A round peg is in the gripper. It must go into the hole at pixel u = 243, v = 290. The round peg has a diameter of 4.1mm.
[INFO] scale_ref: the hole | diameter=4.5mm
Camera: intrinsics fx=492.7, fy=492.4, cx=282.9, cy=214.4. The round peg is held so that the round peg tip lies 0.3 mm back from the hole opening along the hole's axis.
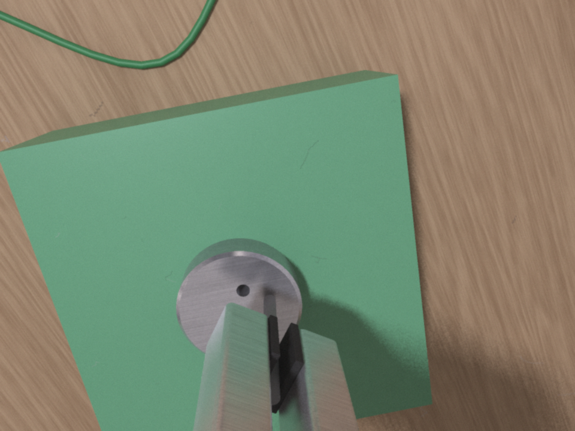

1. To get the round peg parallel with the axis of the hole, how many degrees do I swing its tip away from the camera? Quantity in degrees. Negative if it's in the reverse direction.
3
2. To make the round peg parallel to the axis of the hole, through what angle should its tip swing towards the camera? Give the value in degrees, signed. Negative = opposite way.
-3
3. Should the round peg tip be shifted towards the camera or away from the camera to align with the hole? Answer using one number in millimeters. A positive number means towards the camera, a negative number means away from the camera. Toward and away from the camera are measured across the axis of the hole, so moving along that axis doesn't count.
3.7
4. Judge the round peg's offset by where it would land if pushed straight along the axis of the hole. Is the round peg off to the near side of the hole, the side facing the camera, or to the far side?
far
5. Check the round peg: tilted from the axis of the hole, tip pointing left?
no
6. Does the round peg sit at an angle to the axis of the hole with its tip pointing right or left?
right
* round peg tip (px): x=269, y=299
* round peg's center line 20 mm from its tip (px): x=270, y=335
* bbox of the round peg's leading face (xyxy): [263, 294, 275, 305]
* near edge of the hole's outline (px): x=242, y=284
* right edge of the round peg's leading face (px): x=275, y=299
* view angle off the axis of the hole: 27 degrees
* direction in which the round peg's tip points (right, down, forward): [-0.04, -0.36, 0.93]
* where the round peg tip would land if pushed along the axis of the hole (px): x=269, y=299
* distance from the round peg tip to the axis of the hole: 9.4 mm
